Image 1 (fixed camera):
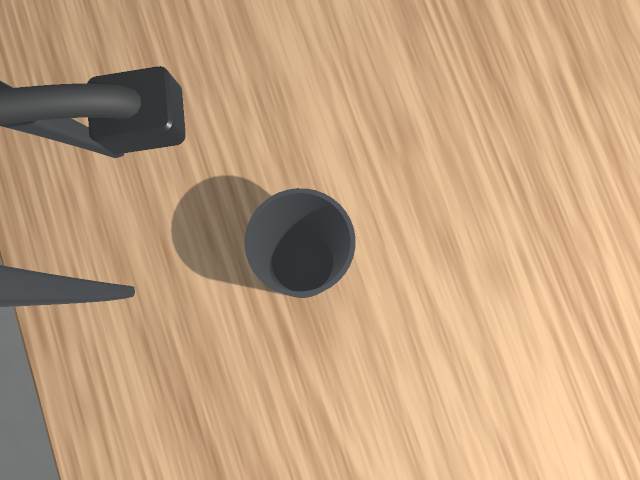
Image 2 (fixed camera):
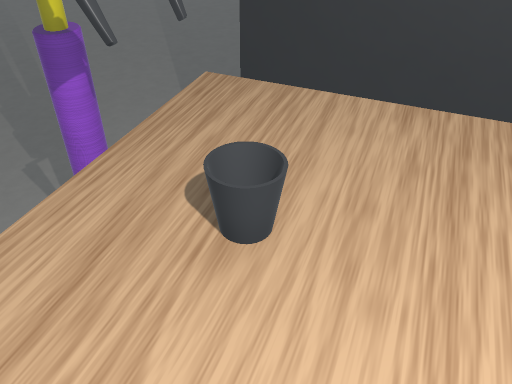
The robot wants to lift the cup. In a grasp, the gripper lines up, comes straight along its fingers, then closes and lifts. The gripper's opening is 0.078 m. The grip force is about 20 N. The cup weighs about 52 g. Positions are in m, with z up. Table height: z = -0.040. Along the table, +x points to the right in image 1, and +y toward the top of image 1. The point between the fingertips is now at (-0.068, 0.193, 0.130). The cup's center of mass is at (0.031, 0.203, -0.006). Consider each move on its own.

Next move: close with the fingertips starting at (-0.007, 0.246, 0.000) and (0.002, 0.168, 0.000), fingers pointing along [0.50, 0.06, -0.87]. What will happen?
A finger catches its edge, and pushes it aside.

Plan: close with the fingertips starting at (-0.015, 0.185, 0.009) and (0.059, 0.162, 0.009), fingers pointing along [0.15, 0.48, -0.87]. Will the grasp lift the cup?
No.

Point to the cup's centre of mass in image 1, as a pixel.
(301, 253)

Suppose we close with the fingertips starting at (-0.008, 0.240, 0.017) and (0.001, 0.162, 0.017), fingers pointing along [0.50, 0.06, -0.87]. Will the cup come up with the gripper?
No.

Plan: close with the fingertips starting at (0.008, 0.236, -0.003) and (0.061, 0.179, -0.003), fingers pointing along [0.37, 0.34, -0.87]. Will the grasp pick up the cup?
Yes.

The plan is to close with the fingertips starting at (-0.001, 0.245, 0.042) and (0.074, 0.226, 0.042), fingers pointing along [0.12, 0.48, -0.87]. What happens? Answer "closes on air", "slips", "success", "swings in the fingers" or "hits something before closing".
closes on air
